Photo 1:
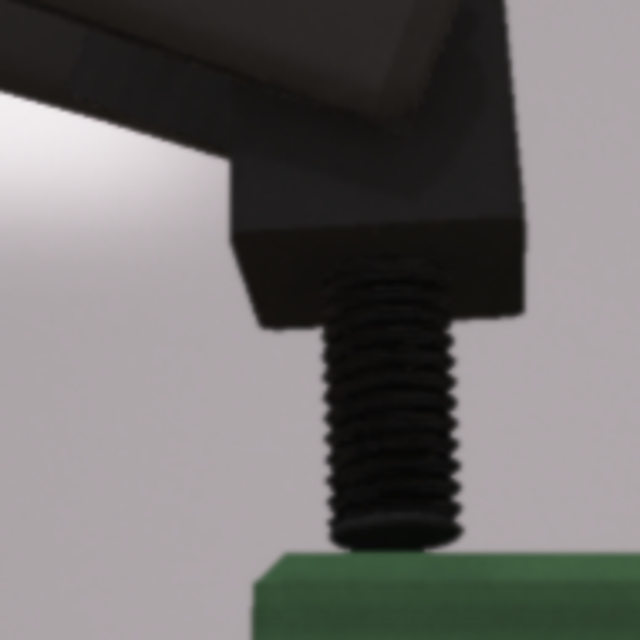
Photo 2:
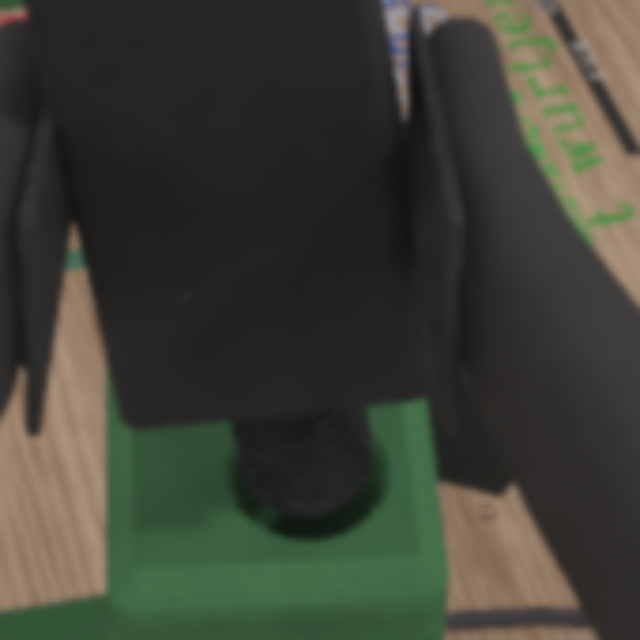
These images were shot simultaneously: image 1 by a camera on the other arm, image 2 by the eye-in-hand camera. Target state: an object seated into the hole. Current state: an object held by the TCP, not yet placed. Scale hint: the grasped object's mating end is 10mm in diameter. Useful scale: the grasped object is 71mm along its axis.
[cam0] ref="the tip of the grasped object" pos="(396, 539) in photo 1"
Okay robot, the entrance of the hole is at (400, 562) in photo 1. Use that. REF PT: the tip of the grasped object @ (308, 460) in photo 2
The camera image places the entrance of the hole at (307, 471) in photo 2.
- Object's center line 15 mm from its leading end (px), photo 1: (387, 341)
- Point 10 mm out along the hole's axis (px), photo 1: (401, 424)
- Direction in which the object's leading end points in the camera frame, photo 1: [0.06, 0.96, -0.28]
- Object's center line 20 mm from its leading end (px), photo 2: (272, 287)
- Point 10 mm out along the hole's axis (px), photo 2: (309, 382)
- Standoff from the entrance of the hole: 1.7 mm
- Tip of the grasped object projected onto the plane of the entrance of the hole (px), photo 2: (307, 475)
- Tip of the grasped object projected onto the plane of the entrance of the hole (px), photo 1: (396, 562)
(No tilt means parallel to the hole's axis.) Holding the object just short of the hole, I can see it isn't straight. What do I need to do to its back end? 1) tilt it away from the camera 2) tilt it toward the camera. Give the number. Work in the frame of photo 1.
2
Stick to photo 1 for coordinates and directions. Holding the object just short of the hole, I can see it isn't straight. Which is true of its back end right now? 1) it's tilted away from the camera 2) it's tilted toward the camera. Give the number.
1
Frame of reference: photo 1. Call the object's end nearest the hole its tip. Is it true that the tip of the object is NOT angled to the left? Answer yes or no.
yes
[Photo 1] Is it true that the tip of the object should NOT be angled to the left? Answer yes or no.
no
